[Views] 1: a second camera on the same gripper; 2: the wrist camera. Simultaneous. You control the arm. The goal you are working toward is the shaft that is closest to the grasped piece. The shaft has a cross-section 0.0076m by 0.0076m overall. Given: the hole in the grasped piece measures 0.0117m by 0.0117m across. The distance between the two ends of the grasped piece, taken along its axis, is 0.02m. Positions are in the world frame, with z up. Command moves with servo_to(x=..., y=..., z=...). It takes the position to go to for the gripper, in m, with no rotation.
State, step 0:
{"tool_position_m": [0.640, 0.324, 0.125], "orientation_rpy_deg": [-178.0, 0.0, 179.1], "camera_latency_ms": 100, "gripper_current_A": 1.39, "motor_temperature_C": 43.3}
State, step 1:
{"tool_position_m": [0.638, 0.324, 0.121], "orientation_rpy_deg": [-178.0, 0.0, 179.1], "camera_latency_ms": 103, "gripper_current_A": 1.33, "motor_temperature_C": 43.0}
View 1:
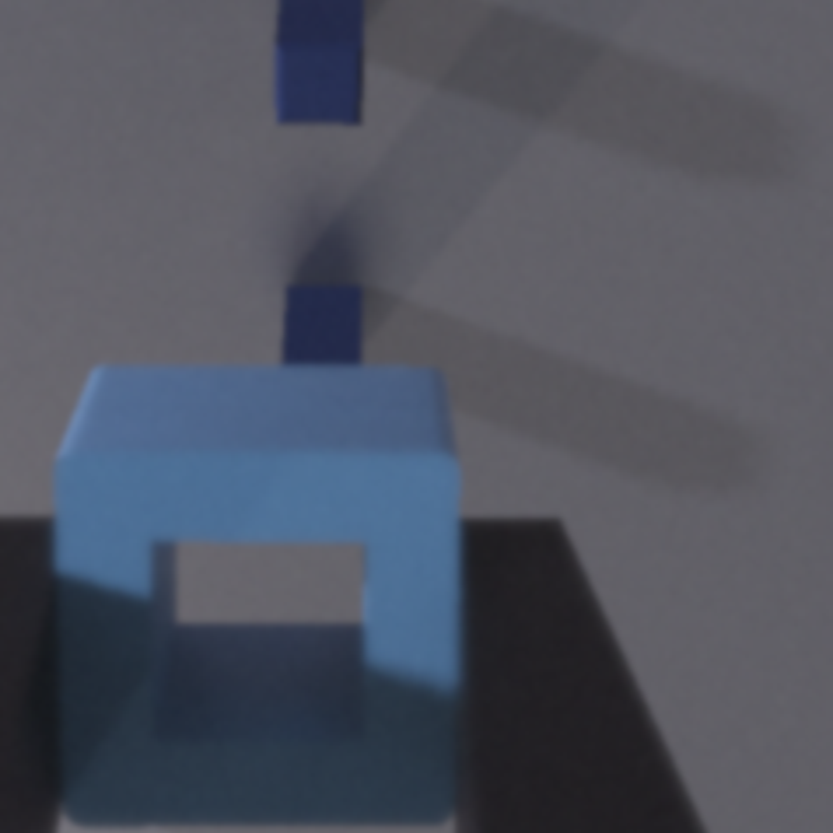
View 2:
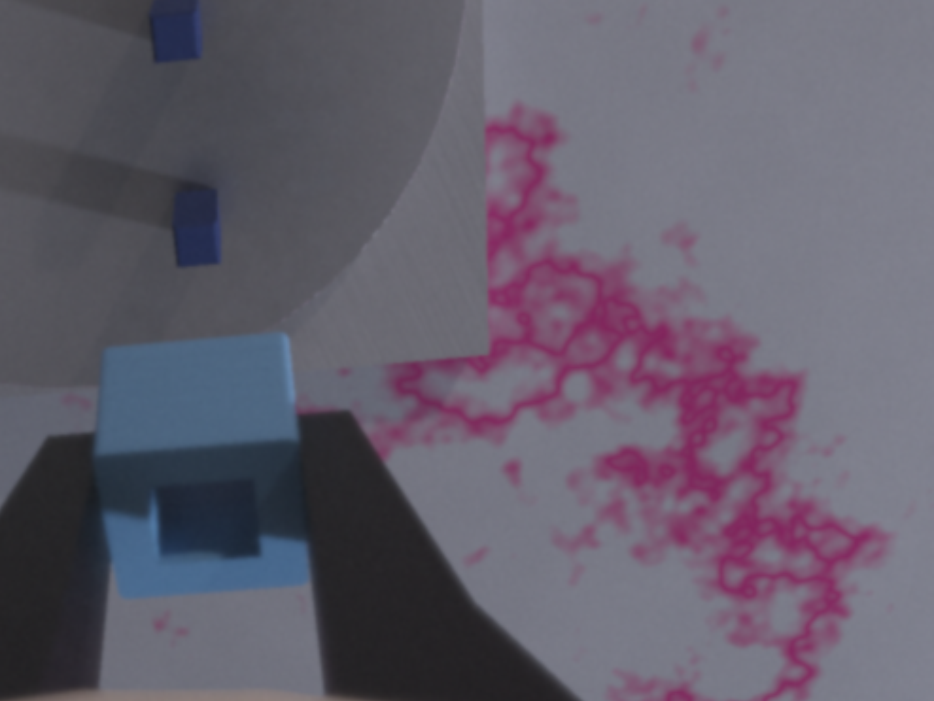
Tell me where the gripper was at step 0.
[0.640, 0.324, 0.125]

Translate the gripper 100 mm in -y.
servo_to(x=0.638, y=0.224, z=0.121)
